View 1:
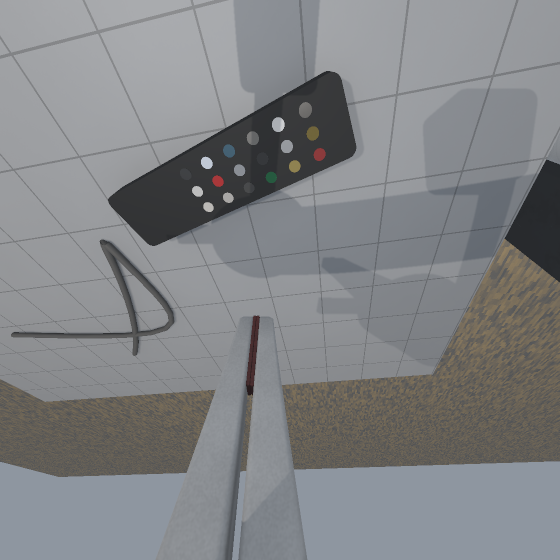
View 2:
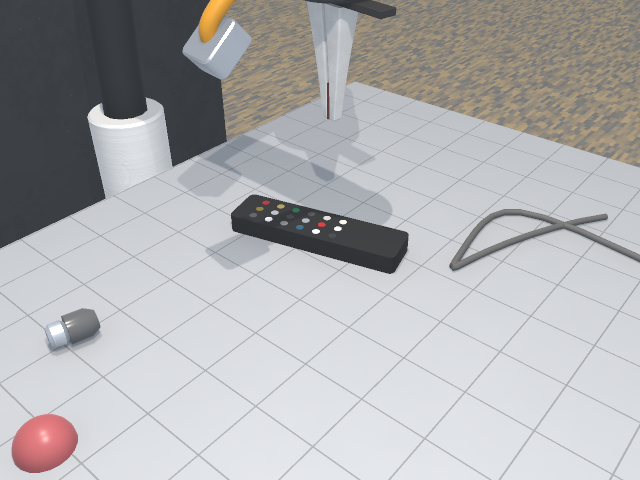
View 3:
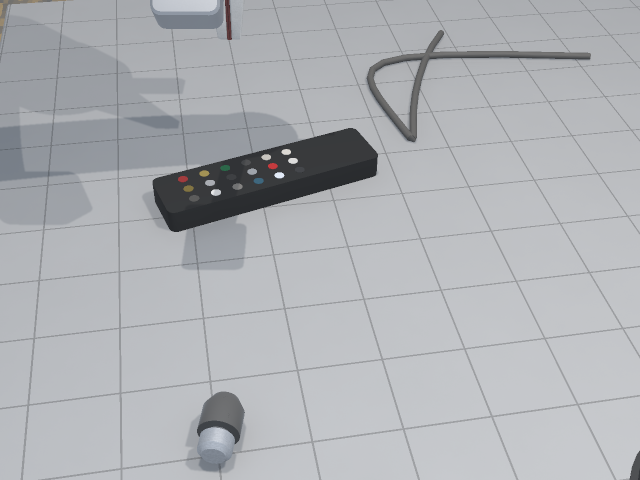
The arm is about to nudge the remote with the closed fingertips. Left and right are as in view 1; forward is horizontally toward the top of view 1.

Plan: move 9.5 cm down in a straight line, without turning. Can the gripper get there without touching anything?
Yes
